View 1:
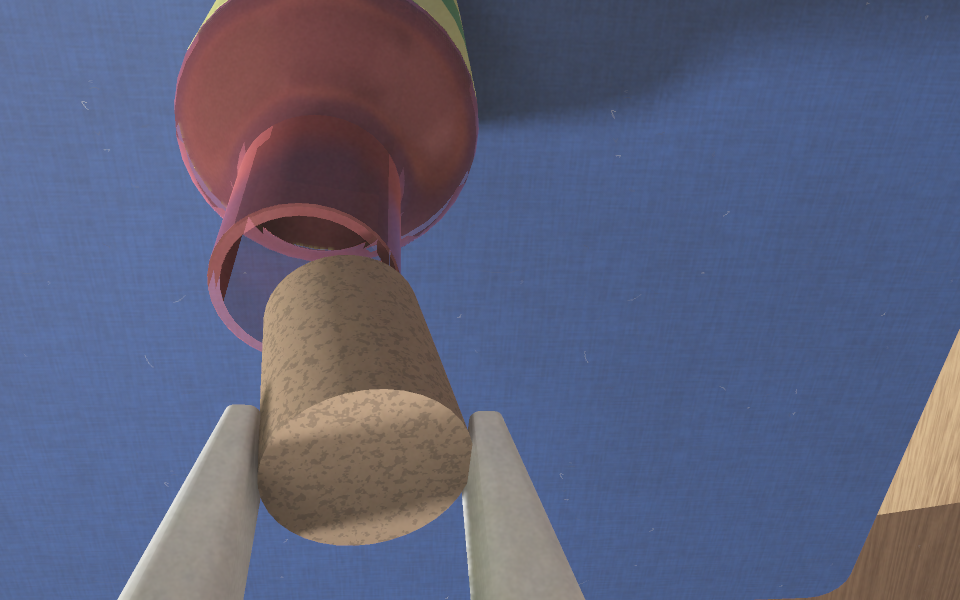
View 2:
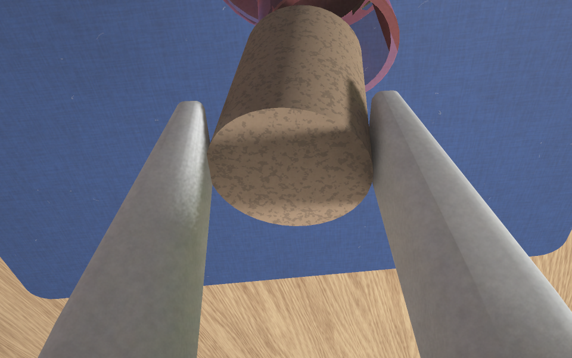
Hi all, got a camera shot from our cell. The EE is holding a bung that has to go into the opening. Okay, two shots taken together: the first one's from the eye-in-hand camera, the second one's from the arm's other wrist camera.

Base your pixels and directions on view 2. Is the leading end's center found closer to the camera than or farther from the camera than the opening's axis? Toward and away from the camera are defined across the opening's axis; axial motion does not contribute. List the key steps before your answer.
View 2: leading end at (303, 59), opening at (329, 49)
View 1: leading end at (342, 320), opening at (305, 288)
Let g be the gap along the axis, d the offset away from view 2's camera, and s the offset to the right in view 2
s ≈ -6.2 mm
In view 2 it looks 0.7 mm out along the axis: 0.54 g + 0.84 d + 0.04 s = 0.7
In view 1 it looks 4.3 mm out along the axis: 0.56 g - 0.79 d + 0.24 s = 4.3
Solving: g = 6.3 mm, d = -2.9 mm
Answer: Closer
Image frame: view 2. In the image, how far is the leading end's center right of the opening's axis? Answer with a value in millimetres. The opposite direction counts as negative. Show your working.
Leading end at (303, 59), opening at (329, 49)
Gap along the axis ≈ 6.2 mm
Pushed straight in, it lands at (300, 43)
Its miss has a component of 27.3 px left
Scale that way ≈ 4.38 px/mm
Offset = 27.3 / 4.38 = 6.2 mm
Answer: -6.2
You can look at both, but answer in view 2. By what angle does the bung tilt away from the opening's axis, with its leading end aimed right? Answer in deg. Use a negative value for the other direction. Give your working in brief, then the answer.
Leading end at (303, 59)
30 mm back along its center line: (291, 153)
If it were straight, that would be at (315, 152)
The difference has a component of 24.2 px left
At about 5.54 px/mm, that's 24.2 / 5.54 = 4.4 mm
Its tail end leans asin(4.4 / 30) = 8° that way, so its leading end points right
Answer: 8
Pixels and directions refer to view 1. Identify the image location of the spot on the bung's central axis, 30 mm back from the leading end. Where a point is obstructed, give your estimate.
(364, 445)
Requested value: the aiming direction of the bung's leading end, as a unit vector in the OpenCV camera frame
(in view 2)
[0.09, -0.72, 0.69]
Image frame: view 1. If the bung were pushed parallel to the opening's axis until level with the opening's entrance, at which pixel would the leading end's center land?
(344, 299)
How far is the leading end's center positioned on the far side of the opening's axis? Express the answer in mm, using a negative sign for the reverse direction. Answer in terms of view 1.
1.2
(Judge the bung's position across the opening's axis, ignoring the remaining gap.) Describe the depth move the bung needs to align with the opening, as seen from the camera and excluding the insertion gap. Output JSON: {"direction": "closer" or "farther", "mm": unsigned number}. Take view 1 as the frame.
{"direction": "closer", "mm": 1.2}
